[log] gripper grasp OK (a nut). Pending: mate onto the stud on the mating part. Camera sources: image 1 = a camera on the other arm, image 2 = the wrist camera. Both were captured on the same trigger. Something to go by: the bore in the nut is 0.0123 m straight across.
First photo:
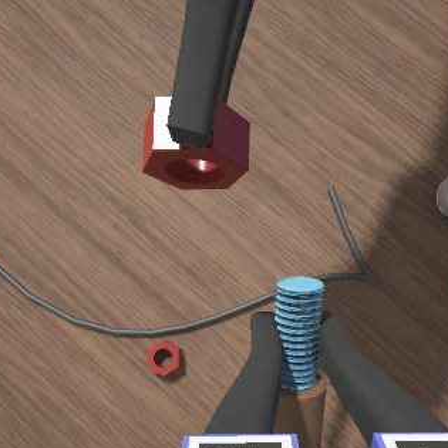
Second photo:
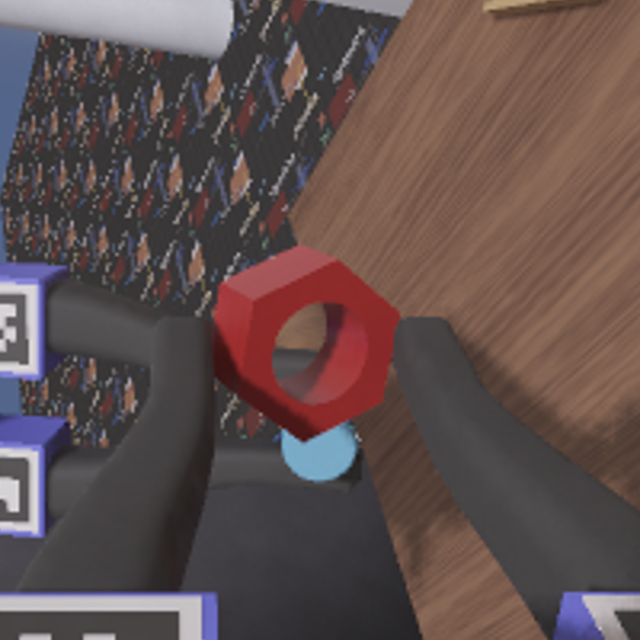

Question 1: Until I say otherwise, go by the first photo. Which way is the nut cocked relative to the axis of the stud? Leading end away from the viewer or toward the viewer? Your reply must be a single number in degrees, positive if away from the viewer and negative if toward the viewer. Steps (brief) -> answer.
If it were straight, the nut would be seen about 88° from end-on
It's seen about 112° from end-on
Its tail end leans 112 - 88 = 24° away from the viewer, so its leading end points toward the viewer
Answer: -24
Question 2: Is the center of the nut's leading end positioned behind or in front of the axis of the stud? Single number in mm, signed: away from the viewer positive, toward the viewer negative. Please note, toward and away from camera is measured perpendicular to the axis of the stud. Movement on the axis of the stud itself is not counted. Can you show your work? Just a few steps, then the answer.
The first photo: leading end at [194, 172], stud at [300, 282]
The second photo: leading end at [282, 331], stud at [319, 447]
Let g be the gap along the axis, d the offset away from the first photo's camera, and s the offset to the right in the first photo
s ≈ -23.9 mm
In the first photo it looks 21.3 mm out along the axis: 0.96 g + 0.27 d + 0.03 s = 21.3
In the second photo it looks -2.7 mm across the axis (right is positive): 0.98 d - 0.2 s = -2.7
Solving: g = 25.1 mm, d = -7.6 mm
Answer: -7.6
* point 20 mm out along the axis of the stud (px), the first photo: [305, 196]
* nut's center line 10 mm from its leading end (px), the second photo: [319, 353]
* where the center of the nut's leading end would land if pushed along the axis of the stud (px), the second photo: [281, 293]
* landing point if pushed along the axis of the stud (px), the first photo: [198, 290]
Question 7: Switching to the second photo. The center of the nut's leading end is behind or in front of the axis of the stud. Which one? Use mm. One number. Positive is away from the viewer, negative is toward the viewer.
-24.9
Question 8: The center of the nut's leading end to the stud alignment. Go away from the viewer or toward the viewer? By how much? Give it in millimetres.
away, 24.9 mm
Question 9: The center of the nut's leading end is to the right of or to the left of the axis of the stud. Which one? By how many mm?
left, 3.6 mm
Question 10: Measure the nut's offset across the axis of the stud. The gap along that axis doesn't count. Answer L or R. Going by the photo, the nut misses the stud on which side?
L
